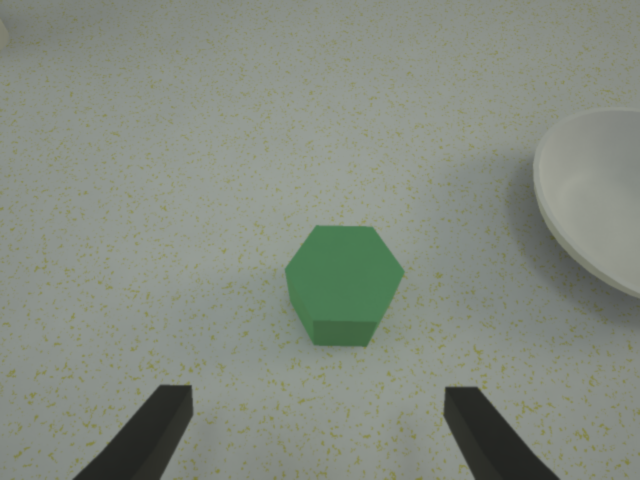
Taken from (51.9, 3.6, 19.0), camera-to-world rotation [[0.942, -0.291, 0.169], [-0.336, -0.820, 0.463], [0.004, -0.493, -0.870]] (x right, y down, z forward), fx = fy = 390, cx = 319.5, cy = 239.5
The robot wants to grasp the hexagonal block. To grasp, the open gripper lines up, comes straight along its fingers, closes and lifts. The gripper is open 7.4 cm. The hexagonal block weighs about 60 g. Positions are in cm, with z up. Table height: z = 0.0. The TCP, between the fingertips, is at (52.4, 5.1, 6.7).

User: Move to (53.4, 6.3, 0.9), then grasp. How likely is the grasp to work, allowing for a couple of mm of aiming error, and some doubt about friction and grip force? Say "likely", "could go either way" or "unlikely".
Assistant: unlikely

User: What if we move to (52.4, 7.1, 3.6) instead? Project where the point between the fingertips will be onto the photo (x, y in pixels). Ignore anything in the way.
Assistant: (300, 357)

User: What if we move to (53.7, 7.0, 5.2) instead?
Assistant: (334, 336)

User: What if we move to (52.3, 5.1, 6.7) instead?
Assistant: (315, 402)

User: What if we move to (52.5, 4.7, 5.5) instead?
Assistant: (324, 416)

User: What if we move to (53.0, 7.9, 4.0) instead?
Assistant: (308, 331)

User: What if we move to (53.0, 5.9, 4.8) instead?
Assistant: (327, 377)

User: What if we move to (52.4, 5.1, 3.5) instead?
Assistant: (318, 412)

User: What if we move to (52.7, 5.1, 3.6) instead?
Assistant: (325, 409)
